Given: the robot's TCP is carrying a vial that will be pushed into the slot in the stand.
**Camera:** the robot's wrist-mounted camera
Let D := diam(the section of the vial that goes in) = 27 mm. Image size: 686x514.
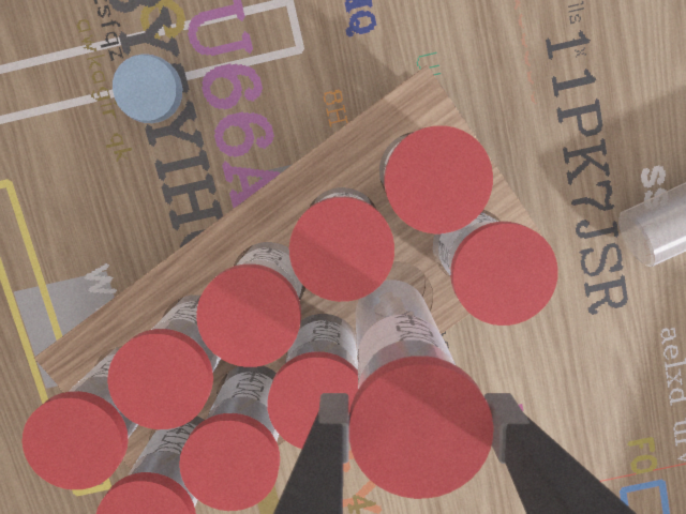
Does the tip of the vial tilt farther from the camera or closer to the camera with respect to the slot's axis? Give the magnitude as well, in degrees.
0 deg

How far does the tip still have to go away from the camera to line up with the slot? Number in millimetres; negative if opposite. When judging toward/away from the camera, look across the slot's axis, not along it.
-1.3

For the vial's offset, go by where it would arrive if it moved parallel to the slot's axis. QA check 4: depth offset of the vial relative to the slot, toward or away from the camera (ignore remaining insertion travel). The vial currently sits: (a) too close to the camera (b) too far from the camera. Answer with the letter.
b

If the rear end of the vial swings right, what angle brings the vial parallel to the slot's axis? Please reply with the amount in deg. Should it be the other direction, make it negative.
0
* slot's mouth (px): (395, 298)
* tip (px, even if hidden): (391, 314)
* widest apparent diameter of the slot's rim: 75 px
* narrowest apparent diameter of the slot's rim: 72 px
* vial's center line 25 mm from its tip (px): (396, 334)
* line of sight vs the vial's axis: 17 deg
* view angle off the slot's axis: 16 deg
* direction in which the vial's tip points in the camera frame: [0.00, -0.18, 0.98]
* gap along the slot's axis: 14.9 mm
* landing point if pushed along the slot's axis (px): (388, 303)
